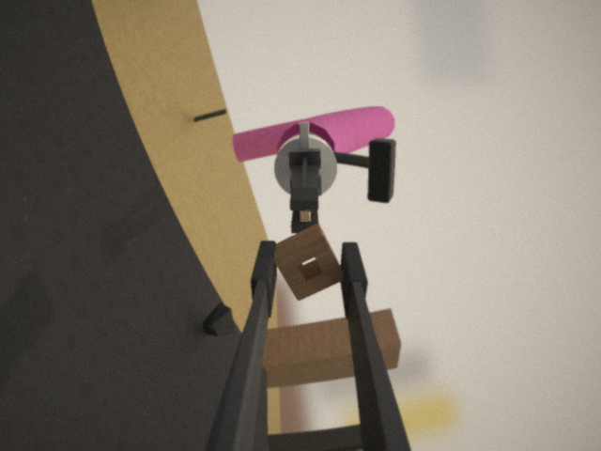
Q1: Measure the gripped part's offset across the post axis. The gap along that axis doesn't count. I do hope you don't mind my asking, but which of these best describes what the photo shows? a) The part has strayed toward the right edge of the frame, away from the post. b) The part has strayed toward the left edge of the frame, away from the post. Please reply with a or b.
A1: a

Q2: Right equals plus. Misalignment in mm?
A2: 1.5 mm

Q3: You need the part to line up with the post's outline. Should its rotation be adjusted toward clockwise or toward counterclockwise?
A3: It should be adjusted toward clockwise.

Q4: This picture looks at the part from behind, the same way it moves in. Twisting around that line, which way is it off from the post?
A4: Counterclockwise.

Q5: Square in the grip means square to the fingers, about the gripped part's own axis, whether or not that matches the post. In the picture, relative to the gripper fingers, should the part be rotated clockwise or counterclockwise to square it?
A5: It should be rotated clockwise.

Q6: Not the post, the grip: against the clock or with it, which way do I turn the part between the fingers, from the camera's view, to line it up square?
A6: with

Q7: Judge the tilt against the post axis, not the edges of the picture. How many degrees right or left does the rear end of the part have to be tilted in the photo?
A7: 4° left.

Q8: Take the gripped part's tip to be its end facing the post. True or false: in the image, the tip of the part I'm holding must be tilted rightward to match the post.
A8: True

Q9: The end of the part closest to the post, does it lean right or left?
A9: It leans left.
